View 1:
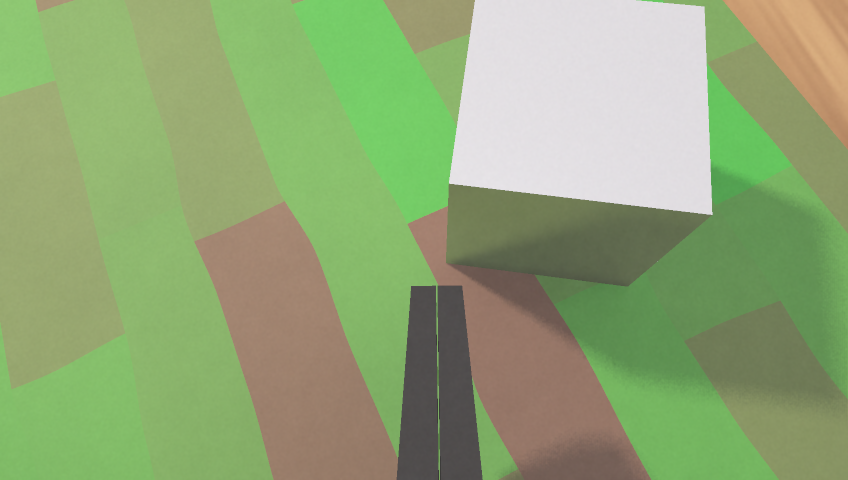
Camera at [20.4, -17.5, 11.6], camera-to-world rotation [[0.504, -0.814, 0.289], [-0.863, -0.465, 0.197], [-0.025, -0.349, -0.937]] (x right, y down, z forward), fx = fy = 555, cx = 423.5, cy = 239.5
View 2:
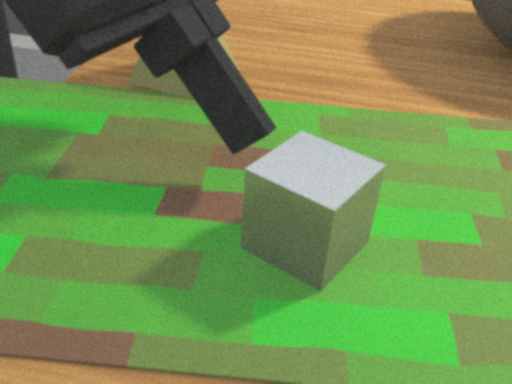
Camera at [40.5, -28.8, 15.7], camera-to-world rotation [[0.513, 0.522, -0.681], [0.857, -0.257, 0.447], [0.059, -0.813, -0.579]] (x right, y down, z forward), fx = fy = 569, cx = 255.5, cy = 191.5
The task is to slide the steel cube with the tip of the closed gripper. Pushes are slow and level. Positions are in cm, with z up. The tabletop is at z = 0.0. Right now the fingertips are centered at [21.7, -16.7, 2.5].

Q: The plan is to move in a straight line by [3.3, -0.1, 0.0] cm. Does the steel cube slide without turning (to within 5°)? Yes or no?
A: Yes

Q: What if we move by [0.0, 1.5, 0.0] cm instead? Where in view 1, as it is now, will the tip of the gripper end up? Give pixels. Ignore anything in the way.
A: [360, 305]

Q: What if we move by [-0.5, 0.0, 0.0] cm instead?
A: [423, 375]
